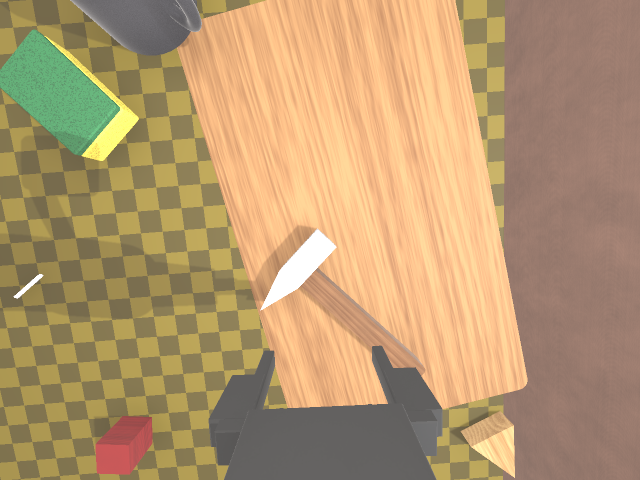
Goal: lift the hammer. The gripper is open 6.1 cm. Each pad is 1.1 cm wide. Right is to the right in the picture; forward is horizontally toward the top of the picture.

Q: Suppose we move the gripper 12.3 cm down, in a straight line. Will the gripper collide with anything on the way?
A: Yes
